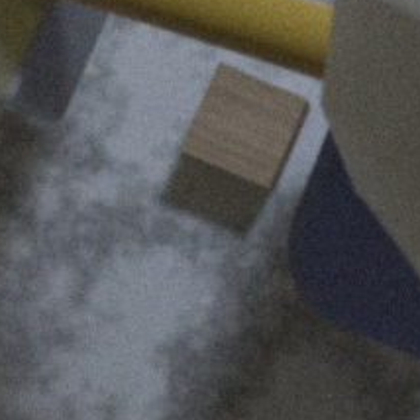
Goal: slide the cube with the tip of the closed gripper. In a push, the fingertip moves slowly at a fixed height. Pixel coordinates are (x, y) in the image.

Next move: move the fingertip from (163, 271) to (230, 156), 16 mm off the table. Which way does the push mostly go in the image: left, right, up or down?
up

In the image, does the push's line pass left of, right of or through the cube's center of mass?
Through it

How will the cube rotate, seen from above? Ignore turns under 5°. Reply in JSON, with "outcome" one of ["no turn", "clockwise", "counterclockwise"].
{"outcome": "no turn"}
